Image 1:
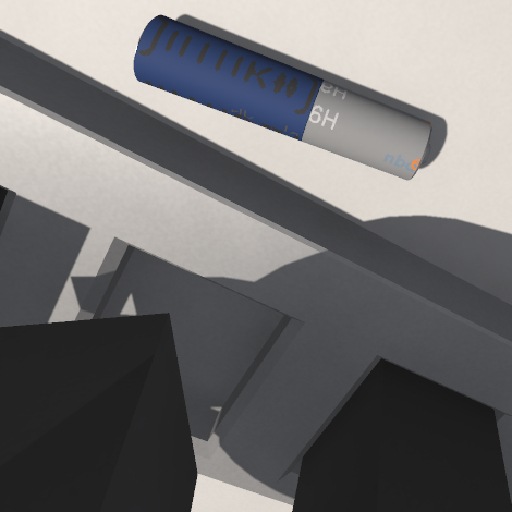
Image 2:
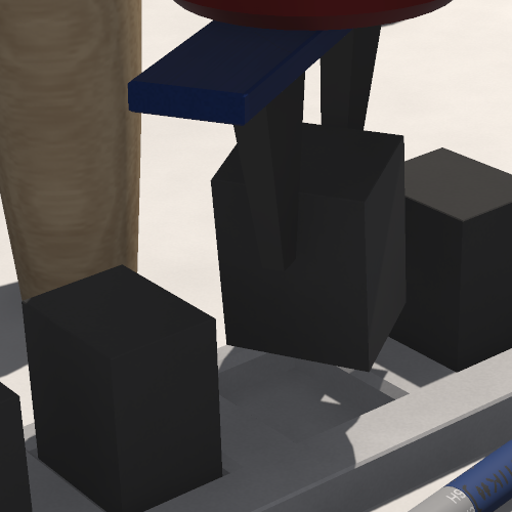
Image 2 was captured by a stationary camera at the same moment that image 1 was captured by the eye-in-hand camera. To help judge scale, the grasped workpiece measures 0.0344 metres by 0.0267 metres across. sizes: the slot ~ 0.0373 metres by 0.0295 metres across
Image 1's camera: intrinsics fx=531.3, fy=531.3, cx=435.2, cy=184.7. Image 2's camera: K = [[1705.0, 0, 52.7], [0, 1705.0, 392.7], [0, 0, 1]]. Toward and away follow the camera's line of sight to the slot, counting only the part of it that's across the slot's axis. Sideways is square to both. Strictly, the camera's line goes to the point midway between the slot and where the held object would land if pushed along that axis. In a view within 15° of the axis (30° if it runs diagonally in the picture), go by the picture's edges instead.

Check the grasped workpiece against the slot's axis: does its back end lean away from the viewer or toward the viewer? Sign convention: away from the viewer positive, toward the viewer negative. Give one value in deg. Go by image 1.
-6
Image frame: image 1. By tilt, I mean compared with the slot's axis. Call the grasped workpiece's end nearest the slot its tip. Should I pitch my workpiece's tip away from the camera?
No.
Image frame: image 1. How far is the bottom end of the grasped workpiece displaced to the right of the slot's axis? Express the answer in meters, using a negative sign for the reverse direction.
-0.007
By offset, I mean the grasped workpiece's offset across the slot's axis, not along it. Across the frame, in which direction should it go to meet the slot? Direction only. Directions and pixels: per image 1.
right
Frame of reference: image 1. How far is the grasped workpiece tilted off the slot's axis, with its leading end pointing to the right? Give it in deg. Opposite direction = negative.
-8
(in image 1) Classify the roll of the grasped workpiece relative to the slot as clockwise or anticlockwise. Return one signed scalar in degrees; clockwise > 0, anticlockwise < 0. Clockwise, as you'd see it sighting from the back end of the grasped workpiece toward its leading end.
-30
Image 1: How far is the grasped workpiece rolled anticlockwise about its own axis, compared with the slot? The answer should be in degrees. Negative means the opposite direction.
+30
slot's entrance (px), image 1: (167, 361)
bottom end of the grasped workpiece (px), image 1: (91, 410)
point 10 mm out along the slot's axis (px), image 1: (143, 406)
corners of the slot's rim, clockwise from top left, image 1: (122, 251), (289, 325), (204, 450), (51, 396)
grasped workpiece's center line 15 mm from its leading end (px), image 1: (51, 501)
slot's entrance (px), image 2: (295, 383)
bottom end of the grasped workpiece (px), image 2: (316, 324)
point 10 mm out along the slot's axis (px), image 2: (295, 346)
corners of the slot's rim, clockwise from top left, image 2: (198, 374), (293, 335), (397, 393), (297, 437)
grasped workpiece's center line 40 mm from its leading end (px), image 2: (308, 180)
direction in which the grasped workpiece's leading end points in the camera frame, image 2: [0.14, 0.76, 0.63]
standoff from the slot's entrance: 0.014 m
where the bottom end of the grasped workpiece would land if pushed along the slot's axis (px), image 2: (317, 374)
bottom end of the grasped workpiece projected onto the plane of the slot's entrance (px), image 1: (132, 347)
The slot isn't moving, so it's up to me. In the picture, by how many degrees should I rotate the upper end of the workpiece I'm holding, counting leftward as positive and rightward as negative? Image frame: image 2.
-2°
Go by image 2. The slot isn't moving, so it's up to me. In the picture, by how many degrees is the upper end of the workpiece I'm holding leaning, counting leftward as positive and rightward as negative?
2°
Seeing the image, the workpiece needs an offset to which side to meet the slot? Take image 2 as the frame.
The left
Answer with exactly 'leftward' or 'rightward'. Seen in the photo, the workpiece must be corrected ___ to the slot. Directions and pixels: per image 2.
leftward
